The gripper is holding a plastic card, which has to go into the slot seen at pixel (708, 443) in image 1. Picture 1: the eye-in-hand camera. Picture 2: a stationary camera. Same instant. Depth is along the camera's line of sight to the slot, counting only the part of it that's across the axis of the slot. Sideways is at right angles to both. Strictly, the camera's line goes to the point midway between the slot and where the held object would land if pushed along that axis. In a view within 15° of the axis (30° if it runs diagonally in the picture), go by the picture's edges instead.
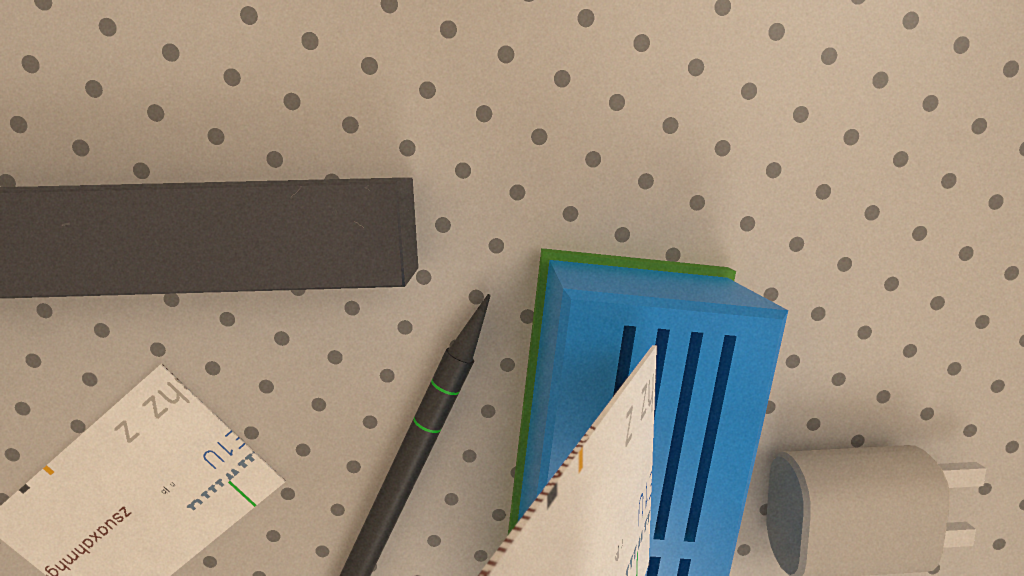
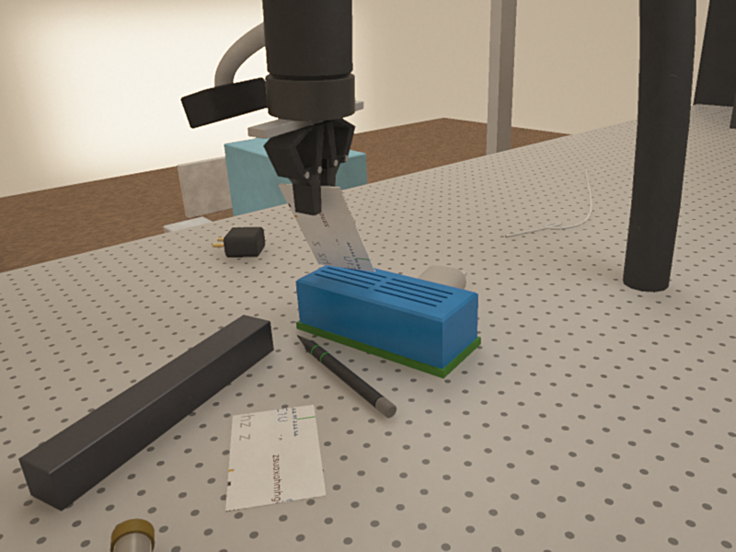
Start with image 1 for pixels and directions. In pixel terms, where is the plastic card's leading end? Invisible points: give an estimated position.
[650, 458]

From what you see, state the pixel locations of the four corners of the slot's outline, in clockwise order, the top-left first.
[724, 334], [736, 335], [694, 542], [683, 541]

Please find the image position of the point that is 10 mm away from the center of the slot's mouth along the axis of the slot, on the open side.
[724, 464]

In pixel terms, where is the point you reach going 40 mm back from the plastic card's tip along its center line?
[602, 562]

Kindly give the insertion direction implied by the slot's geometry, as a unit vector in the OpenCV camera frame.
[-0.03, -0.24, 0.97]

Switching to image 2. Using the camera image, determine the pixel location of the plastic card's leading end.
[346, 267]

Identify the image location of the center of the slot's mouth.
[359, 270]

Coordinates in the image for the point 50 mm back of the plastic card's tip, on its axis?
[325, 222]

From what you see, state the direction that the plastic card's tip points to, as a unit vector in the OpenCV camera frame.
[0.29, 0.68, 0.68]

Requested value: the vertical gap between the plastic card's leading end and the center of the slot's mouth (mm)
9.1 mm

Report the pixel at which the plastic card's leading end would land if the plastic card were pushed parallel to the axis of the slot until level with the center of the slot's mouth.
[346, 277]

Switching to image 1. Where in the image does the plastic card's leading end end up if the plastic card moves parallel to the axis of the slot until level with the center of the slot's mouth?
[641, 439]

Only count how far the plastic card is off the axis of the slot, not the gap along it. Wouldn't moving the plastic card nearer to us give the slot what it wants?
No

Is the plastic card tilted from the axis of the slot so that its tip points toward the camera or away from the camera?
away

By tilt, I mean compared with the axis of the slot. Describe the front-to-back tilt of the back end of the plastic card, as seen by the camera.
Leaning toward the camera

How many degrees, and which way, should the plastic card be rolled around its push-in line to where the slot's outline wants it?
7° clockwise.

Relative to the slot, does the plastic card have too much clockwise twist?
No.

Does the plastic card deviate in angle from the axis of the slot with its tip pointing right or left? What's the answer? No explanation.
right

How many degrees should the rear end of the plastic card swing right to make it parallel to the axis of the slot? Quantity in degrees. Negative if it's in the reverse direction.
21

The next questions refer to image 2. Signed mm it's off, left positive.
10.4 mm

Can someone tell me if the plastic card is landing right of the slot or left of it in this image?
It's landing left of it.

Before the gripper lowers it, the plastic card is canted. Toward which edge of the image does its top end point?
Left

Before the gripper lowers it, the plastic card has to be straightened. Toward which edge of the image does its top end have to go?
Right
